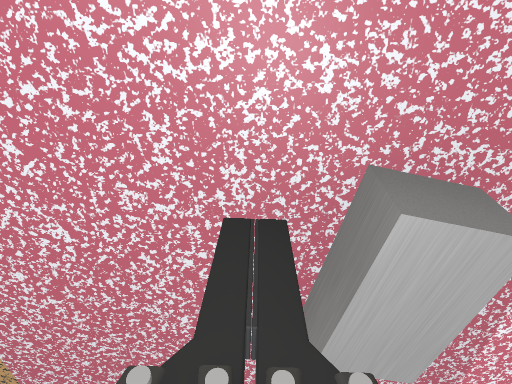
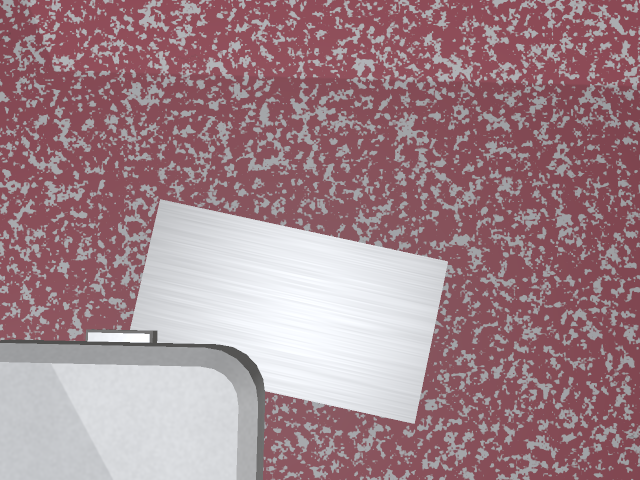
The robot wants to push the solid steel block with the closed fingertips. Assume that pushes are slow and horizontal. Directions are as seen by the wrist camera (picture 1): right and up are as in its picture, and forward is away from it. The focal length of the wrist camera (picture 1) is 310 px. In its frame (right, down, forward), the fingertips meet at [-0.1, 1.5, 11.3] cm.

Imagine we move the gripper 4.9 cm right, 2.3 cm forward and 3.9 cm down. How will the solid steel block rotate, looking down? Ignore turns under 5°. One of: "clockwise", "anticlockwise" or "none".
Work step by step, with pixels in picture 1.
The push goes from [254, 233] to [365, 315].
In picture 1, it goes mostly right.
The center of mass is at [392, 282]. Projected to the push's height, it's at [394, 287].
The push's line passes below the center of mass.
Pushing right, below the center of mass, turns it counterclockwise.
Answer: anticlockwise

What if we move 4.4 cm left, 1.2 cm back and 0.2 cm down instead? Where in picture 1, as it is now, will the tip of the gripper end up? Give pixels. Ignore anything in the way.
[121, 243]

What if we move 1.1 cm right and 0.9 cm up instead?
[283, 208]

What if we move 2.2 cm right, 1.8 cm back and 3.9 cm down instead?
[325, 367]

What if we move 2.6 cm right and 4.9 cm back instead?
[376, 264]

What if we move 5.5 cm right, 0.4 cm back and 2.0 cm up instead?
[411, 179]
